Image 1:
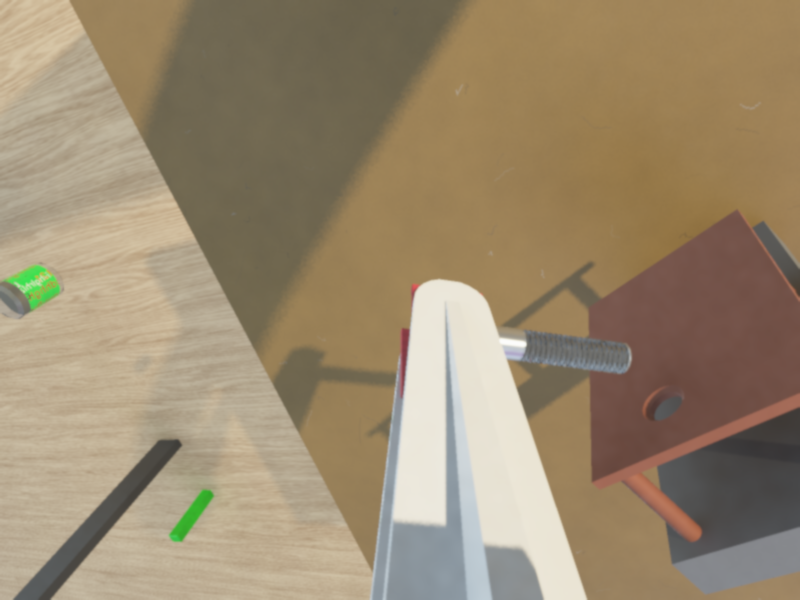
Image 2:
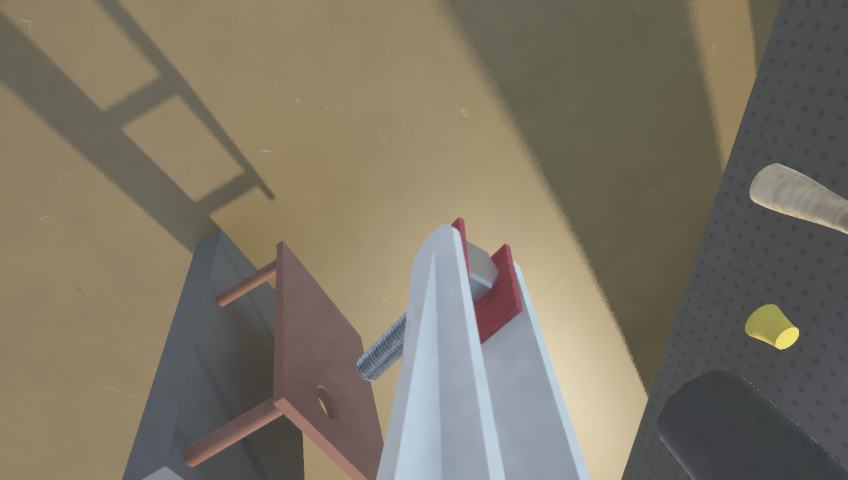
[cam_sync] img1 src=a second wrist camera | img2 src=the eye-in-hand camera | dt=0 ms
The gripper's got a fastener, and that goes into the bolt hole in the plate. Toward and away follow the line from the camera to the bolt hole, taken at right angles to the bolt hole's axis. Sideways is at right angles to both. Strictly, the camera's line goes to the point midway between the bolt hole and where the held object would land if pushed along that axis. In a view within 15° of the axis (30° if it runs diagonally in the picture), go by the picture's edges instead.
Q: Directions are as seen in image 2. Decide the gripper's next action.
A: Swing the fastener's tail end 9° toward the bottom of the picture and 33° away from the viewer, pivoting on its leading end. Shift the fastener 2.6 mm toward the bottom of the picture and 2.6 mm toward the viewer. Then slide it straight in.
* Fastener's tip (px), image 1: (623, 358)
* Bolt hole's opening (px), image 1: (662, 402)
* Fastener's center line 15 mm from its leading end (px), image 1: (565, 350)
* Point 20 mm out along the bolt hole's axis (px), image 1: (607, 350)
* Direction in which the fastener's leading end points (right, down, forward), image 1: [0.98, 0.13, 0.11]
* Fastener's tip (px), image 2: (367, 369)
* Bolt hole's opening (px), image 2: (328, 403)
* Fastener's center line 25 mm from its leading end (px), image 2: (416, 321)
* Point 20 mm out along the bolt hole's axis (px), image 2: (388, 367)
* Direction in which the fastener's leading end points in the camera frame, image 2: [-0.57, 0.63, 0.52]
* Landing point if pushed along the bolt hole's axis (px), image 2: (326, 393)
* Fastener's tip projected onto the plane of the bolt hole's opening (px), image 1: (659, 393)
